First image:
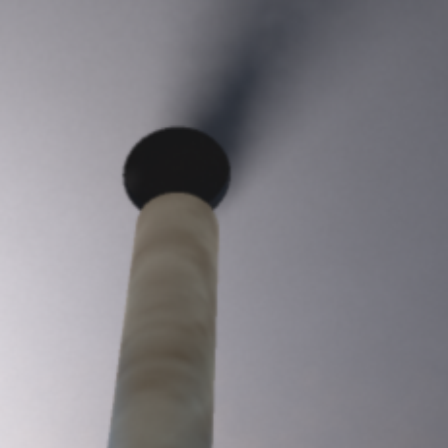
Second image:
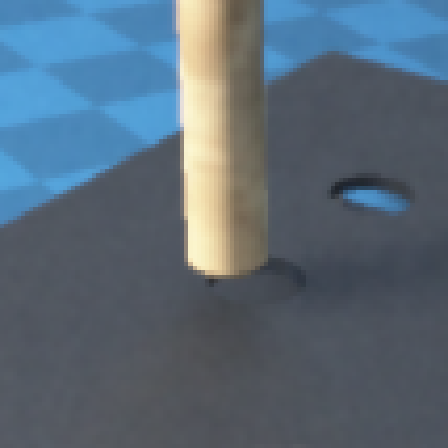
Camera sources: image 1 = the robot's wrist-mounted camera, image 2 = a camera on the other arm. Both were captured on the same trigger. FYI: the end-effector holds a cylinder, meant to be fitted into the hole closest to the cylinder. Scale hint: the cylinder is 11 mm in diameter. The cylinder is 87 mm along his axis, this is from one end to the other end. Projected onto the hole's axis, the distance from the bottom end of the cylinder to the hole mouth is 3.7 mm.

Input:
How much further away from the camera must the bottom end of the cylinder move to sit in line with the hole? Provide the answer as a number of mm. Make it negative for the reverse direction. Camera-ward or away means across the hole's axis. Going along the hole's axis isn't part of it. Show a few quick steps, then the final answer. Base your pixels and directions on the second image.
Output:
The second image: leading end at [229, 267], hole at [256, 279]
The first image: leading end at [177, 223], hole at [176, 176]
Let g be the gap along the axis, d the offset away from the second image's camera, and s the offset to the right in the second image
s ≈ -3.9 mm
In the second image it looks 1.5 mm out along the axis: 0.87 g + 0.5 d + 0.01 s = 1.5
In the first image it looks 6.2 mm out along the axis: 0.47 g - 0.58 d - 0.67 s = 6.2
Solving: g = 3.6 mm, d = -3.2 mm
=> 3.2

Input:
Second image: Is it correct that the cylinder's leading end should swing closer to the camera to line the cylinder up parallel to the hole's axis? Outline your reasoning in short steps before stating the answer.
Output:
Leading end at [229, 267]
30 mm back along its center line: [222, 63]
If it were straight, that would be at [231, 67]
The difference has a component of 4.2 px farther from the camera
At about 2.8 px/mm, that's 4.2 / 2.8 = 1.5 mm
Its back end leans asin(1.5 / 30) = 3° that way, so its leading end points closer to the camera
=> No

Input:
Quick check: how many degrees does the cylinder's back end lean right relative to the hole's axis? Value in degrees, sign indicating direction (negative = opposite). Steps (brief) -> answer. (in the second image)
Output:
Leading end at [229, 267]
30 mm back along its center line: [222, 63]
If it were straight, that would be at [231, 67]
The difference has a component of 8.8 px left
At about 7.69 px/mm, that's 8.8 / 7.69 = 1.1 mm
Its back end leans asin(1.1 / 30) = 2° that way, so its leading end points right
=> -2
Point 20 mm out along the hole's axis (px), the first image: [180, 254]
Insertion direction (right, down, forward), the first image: [0.00, -0.61, 0.79]
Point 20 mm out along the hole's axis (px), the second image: [259, 153]
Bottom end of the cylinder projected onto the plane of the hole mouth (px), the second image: [229, 290]
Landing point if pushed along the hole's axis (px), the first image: [177, 210]
